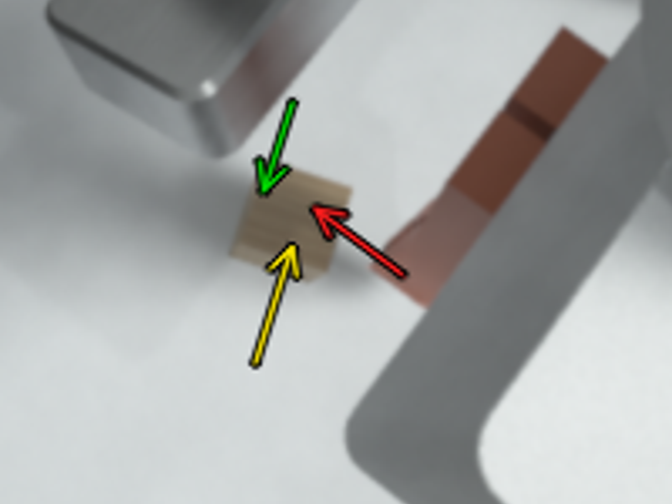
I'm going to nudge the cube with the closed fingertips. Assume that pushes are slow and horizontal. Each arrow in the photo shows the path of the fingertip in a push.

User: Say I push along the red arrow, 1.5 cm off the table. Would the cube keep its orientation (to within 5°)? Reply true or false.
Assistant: false
